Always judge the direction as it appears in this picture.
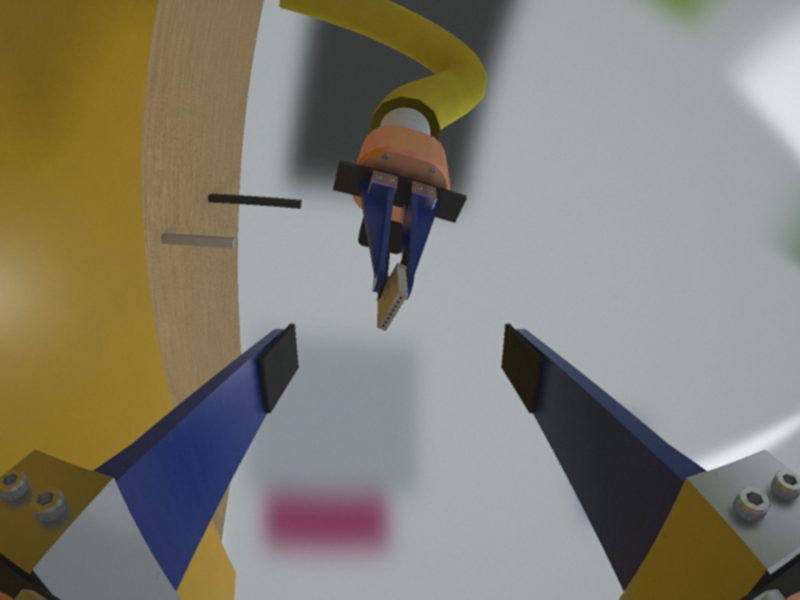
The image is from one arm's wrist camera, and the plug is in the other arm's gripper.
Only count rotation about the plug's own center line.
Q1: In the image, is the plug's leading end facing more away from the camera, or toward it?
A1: Toward
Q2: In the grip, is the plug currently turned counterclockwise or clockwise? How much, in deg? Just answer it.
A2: Clockwise, 10.8°
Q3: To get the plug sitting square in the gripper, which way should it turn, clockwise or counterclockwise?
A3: Counterclockwise
